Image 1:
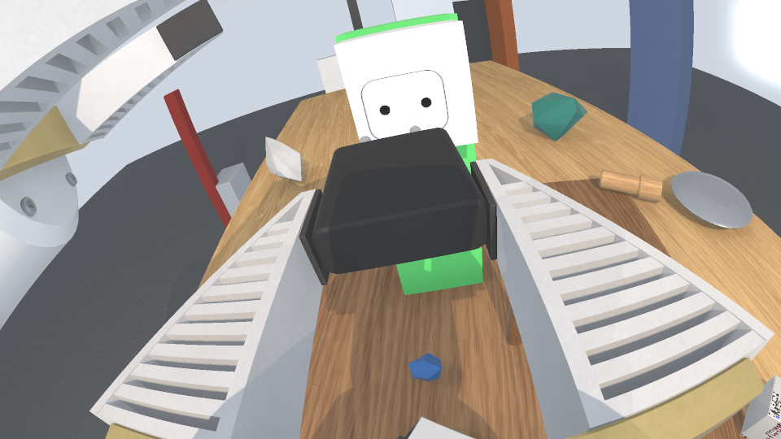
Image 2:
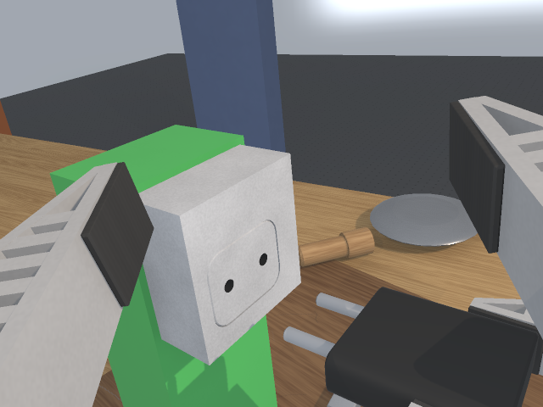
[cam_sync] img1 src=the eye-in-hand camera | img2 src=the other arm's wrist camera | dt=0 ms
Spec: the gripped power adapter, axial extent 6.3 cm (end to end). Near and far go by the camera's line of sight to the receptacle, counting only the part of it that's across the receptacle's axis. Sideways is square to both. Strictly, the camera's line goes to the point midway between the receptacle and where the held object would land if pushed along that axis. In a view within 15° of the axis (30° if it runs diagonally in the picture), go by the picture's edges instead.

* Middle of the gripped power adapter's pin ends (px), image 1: x=390, y=135
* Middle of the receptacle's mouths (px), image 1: x=405, y=106
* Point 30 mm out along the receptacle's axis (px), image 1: x=408, y=128
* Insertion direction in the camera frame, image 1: [0.00, -0.58, 0.81]
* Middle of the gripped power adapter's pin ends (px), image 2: x=303, y=315
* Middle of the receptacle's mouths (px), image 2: x=246, y=272
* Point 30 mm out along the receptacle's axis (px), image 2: x=317, y=298
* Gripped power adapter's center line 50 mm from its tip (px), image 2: x=467, y=375
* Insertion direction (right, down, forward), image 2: [-0.79, -0.20, 0.58]
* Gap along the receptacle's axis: 29.3 mm
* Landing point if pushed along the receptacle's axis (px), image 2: x=233, y=287
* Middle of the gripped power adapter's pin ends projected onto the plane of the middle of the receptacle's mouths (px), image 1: x=390, y=113
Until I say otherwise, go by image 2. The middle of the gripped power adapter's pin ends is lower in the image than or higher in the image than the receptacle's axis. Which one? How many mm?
Lower, 6.5 mm
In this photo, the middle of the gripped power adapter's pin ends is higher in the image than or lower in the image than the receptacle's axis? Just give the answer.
Lower
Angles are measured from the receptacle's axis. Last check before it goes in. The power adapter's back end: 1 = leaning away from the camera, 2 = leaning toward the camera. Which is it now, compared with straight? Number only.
1
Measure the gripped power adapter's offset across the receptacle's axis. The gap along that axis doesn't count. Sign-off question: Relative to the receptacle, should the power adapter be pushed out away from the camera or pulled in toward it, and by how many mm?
Out away from the camera, 4.1 mm
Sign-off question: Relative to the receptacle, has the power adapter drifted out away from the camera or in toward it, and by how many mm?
In toward the camera, 4.1 mm
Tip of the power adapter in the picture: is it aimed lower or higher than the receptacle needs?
lower
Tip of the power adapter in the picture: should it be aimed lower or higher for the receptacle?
higher
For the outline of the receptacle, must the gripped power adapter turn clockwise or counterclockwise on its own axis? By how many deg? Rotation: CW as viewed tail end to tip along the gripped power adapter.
0°
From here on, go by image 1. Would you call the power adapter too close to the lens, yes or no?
No
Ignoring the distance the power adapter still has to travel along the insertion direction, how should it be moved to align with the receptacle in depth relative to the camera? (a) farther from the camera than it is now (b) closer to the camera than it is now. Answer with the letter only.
b
